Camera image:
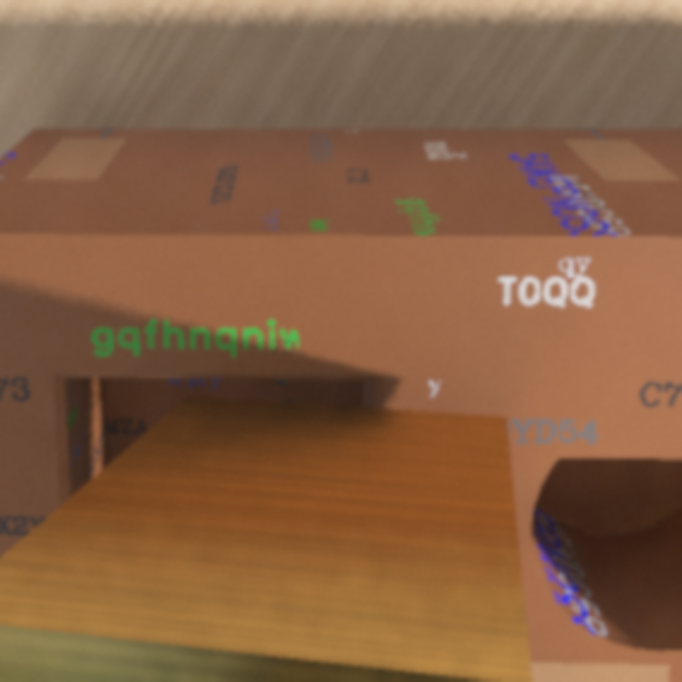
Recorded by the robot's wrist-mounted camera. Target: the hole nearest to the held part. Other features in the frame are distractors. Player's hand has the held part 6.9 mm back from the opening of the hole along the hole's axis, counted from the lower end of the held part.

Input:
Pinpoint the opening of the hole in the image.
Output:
(220, 524)
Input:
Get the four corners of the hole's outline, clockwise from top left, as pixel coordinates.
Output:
(62, 381), (375, 383), (371, 661), (75, 656)
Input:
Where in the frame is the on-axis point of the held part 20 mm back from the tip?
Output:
(312, 651)
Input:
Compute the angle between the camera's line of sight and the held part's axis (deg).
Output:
22 deg
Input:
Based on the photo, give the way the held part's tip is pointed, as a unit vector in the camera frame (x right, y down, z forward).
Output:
[0.19, 0.04, 0.98]
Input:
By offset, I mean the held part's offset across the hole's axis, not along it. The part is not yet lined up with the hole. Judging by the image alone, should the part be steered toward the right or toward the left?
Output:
Toward the left
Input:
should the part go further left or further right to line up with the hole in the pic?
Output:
further left
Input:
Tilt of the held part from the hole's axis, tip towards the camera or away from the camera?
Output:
Away
